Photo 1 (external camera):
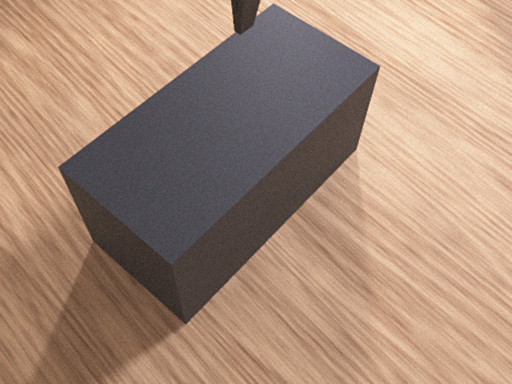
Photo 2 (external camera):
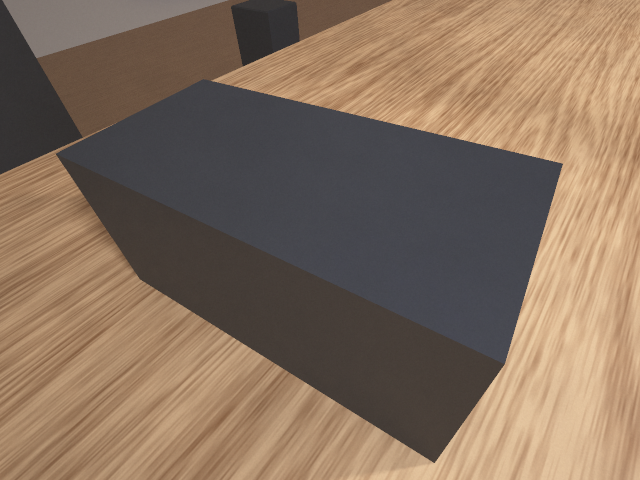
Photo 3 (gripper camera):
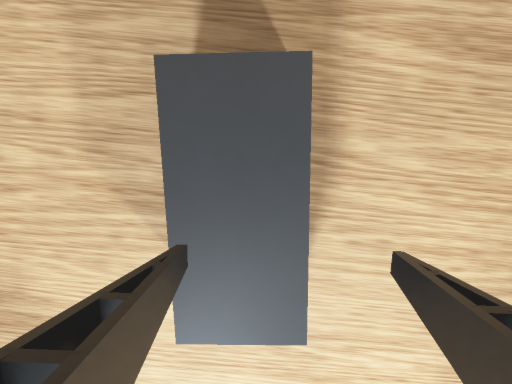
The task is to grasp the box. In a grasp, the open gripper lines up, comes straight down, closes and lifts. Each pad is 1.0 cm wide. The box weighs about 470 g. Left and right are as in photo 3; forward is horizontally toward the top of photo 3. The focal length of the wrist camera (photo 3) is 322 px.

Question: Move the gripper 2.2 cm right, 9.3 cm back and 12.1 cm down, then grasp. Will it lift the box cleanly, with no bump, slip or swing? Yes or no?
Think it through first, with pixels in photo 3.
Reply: Open fingertips: (252, 300) and (353, 304)
Their height above the table: 5.7 cm
Way in: a finger hits the box at (244, 322).
Answer: No
